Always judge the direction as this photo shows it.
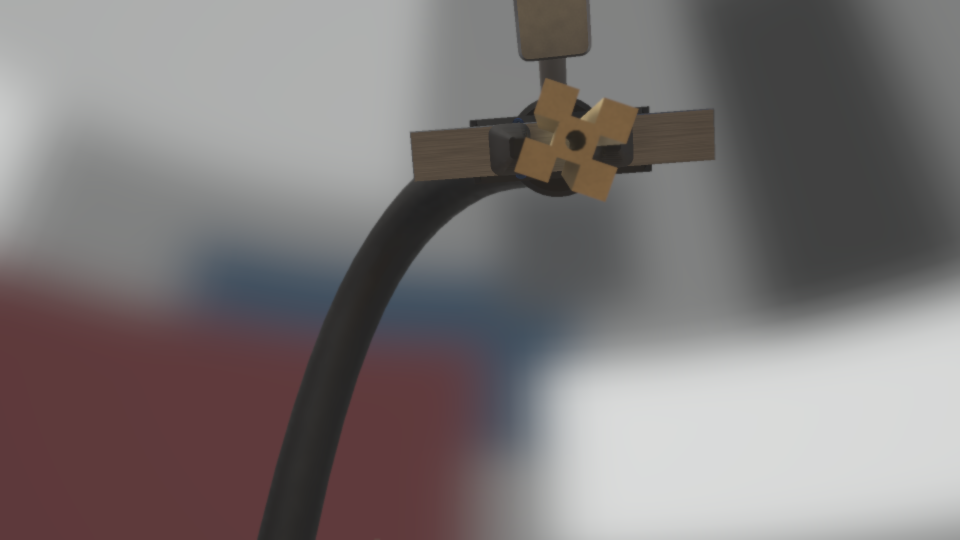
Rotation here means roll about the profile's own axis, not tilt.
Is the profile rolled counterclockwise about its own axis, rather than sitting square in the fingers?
No

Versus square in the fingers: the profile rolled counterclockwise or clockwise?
Clockwise
